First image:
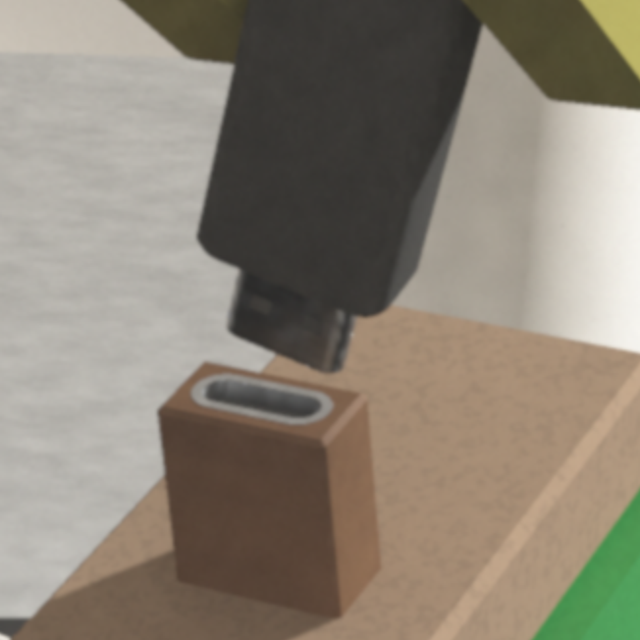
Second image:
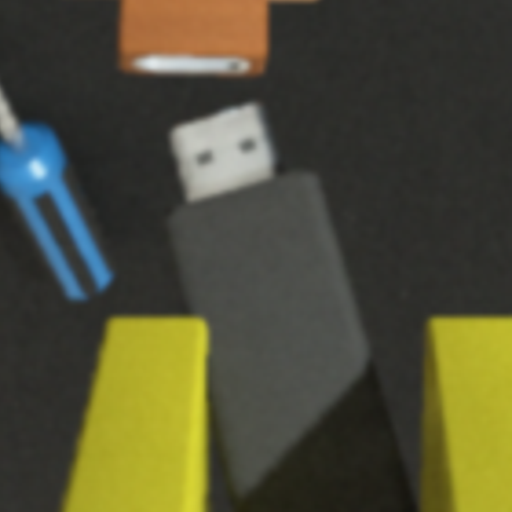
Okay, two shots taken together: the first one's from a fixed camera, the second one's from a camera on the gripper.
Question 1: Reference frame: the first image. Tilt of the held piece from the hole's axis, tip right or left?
Left
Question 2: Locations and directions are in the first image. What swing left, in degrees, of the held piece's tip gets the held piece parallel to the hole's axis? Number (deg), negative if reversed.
-16
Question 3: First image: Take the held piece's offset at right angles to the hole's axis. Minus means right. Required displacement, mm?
1.8 mm
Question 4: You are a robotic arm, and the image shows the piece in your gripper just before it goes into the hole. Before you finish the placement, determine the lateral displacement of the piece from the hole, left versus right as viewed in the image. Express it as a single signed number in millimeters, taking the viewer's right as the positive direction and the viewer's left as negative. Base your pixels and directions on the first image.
+1.8 mm
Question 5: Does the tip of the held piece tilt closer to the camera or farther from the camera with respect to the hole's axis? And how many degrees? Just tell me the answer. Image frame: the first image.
Farther, 5°
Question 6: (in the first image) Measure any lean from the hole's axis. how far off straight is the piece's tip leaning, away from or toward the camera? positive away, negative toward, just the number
+5°
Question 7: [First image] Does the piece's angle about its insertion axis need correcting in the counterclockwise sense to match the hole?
No.
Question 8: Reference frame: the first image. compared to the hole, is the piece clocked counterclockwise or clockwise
counterclockwise
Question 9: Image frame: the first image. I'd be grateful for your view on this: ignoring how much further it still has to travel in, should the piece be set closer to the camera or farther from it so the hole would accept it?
farther
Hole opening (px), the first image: [261, 399]
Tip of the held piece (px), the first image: [284, 347]
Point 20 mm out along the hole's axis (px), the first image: [233, 128]
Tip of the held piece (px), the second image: [216, 118]
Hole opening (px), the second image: [191, 64]
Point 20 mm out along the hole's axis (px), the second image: [184, 310]
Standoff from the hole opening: 4.5 mm
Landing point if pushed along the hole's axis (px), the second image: [217, 65]
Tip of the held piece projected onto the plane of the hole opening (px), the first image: [290, 407]
